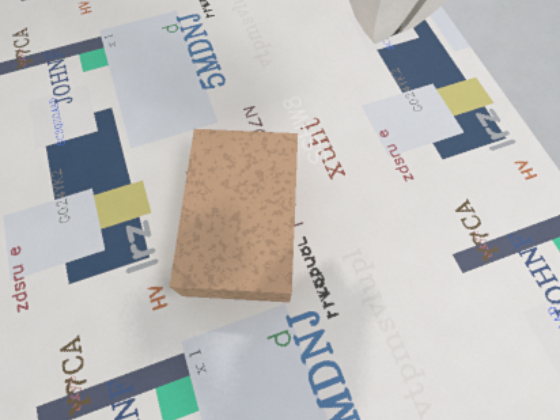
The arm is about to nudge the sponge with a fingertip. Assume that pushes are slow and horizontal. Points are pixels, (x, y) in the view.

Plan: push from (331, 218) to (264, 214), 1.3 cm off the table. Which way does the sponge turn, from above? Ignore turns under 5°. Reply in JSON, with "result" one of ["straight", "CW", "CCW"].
{"result": "straight"}
